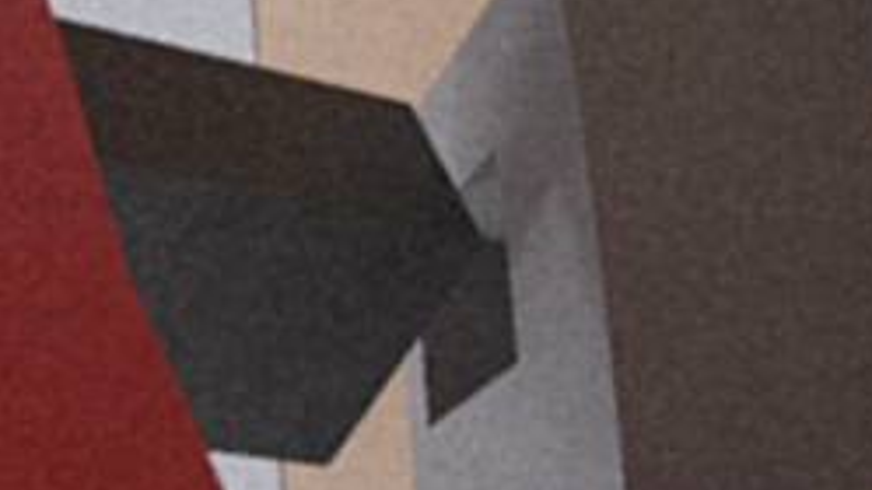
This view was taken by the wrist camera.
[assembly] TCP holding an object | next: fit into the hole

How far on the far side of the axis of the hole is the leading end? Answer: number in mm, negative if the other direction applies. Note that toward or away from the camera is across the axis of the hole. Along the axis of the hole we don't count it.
-10.2

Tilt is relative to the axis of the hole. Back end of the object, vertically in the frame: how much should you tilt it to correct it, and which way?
10°, down

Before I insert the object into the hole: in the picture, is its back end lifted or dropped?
Lifted

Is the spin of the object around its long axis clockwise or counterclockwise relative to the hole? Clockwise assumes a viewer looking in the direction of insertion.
Counterclockwise

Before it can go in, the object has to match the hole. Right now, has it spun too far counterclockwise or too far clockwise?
counterclockwise

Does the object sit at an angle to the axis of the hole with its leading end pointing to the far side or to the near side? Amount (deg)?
18° to the far side

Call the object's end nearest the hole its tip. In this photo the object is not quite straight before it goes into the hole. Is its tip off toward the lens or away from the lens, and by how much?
Away from the lens, 18°
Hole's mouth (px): (460, 297)
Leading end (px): (379, 288)
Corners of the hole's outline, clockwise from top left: (495, 145), (518, 362), (427, 429), (412, 243)
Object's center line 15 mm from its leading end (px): (211, 256)
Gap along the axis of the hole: 9.9 mm
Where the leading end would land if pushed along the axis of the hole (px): (499, 285)
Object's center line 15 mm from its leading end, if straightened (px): (189, 291)
